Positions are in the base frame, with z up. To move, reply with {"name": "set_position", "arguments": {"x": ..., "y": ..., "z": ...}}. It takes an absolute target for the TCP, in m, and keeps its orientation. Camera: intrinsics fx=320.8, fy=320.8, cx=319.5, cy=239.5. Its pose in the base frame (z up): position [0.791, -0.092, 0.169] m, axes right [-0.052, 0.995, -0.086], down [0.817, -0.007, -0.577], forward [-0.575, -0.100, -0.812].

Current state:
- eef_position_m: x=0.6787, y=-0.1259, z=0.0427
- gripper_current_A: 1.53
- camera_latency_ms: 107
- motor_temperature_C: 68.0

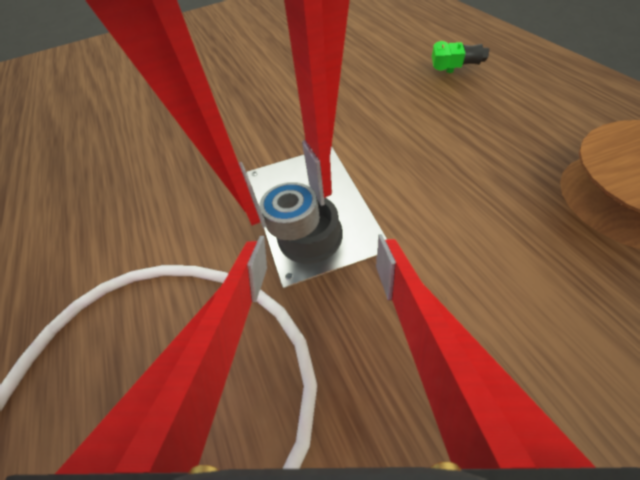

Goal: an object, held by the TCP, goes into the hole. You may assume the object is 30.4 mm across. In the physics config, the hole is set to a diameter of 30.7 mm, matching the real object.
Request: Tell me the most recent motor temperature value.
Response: 68.0 C
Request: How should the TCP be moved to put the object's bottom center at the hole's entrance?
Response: {"name": "set_position", "arguments": {"x": 0.6679, "y": -0.1202, "z": 0.0309}}
